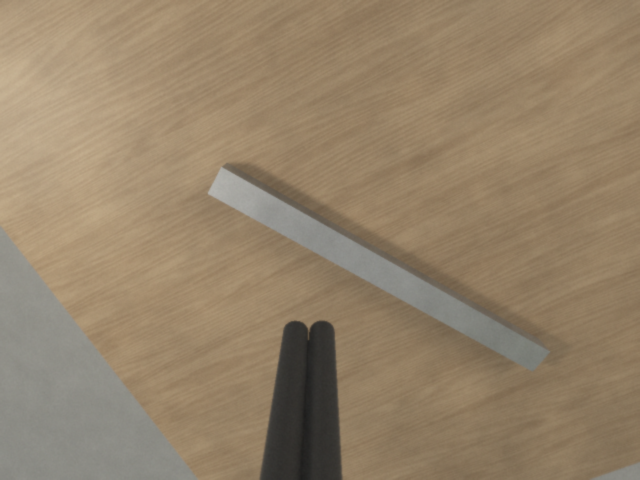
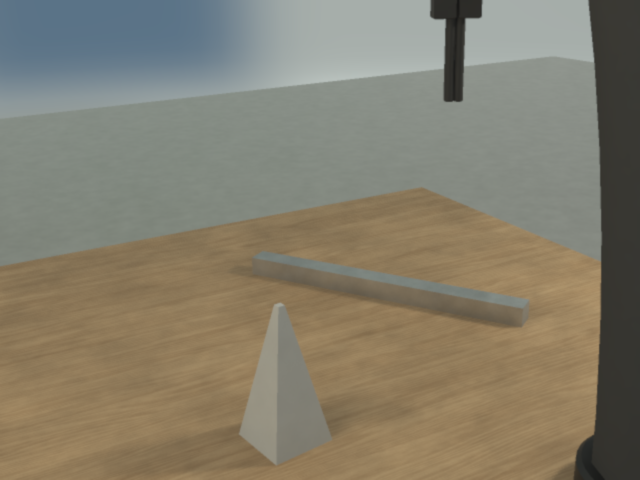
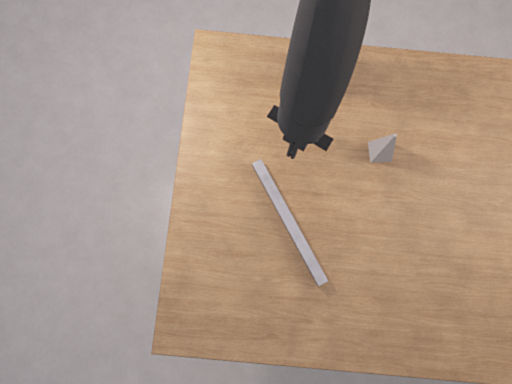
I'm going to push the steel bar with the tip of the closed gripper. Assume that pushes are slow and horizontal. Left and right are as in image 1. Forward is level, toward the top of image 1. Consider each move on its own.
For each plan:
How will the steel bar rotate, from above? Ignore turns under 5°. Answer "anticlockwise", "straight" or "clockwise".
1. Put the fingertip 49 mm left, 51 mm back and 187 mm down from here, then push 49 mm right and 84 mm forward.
clockwise
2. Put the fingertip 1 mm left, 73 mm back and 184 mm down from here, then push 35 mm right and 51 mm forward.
clockwise
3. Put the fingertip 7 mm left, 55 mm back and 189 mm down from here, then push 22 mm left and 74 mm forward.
clockwise
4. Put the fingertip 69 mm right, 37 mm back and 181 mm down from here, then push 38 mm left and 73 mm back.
clockwise
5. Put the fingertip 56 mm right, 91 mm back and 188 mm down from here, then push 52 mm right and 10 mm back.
straight
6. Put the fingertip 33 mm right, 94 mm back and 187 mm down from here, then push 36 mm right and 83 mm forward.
clockwise
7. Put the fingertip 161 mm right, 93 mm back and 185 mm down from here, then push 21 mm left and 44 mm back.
clockwise
